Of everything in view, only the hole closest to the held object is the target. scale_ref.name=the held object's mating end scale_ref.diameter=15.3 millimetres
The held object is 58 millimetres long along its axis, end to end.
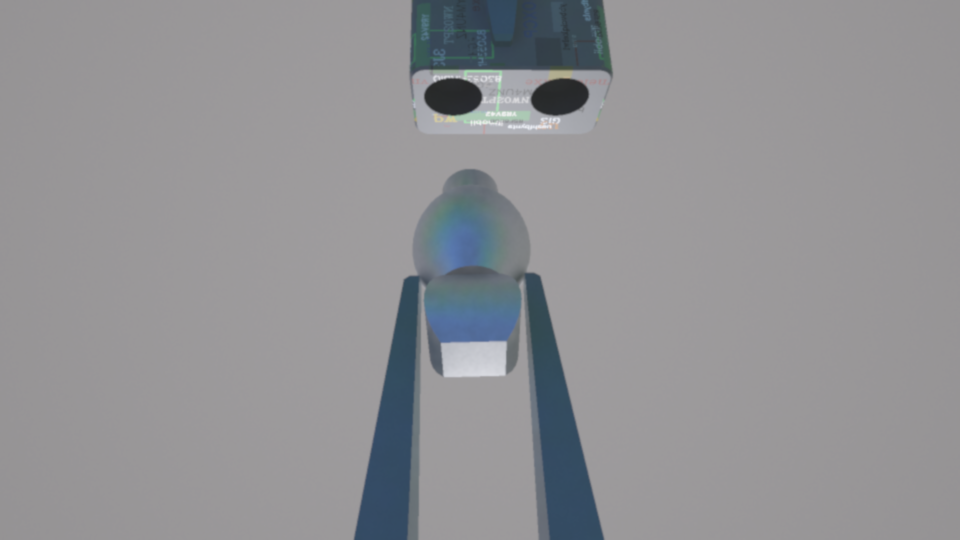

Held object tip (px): [470, 191]
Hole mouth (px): [453, 97]
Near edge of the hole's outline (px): [452, 77]
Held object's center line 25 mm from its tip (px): [471, 251]
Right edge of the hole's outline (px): [482, 97]
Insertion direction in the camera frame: [-0.02, -0.93, 0.38]
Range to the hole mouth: 18.2 cm
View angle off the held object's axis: 36 degrees
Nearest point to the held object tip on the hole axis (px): [453, 192]
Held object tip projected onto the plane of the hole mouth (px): [468, 96]
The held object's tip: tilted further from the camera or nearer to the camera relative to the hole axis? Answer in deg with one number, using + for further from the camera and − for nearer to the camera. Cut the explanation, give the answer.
24
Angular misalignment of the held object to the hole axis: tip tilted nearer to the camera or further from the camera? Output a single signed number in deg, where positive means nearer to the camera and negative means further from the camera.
-24
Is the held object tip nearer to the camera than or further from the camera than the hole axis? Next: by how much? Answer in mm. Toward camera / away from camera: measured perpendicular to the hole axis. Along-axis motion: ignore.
0.7 mm nearer
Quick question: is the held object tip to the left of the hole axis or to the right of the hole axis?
Right
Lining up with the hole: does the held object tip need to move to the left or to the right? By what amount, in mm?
4.5 mm left
